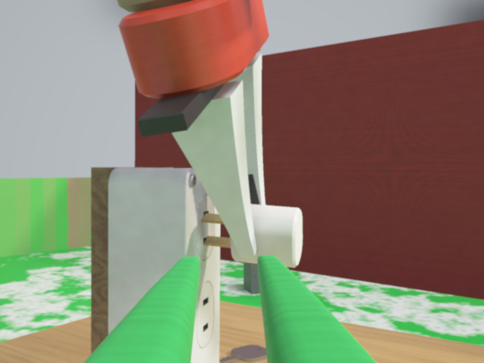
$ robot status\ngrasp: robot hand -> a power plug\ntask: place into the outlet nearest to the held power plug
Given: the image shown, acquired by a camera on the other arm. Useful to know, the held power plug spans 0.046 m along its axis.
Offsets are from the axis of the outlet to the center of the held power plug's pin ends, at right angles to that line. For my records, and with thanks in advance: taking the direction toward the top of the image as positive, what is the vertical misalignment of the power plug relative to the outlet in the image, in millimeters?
-0.9 mm
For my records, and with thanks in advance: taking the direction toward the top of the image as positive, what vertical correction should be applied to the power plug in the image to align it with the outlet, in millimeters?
+0.9 mm
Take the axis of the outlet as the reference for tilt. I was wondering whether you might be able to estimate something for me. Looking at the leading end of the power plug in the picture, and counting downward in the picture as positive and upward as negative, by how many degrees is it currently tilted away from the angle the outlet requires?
-3°
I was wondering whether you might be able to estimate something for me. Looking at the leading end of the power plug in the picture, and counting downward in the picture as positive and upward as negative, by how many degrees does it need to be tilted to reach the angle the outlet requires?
+3°
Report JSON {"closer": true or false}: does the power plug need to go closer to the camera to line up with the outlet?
{"closer": false}
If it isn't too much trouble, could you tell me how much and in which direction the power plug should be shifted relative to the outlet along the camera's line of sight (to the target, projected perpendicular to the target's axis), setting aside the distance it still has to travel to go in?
4.0 mm away from the camera
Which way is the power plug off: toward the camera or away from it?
Toward the camera, 4.0 mm.
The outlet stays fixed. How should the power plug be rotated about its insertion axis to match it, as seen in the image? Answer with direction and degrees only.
clockwise 25 degrees
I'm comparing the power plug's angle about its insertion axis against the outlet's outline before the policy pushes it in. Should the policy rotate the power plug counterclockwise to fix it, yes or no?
No.
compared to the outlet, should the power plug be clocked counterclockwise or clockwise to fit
clockwise
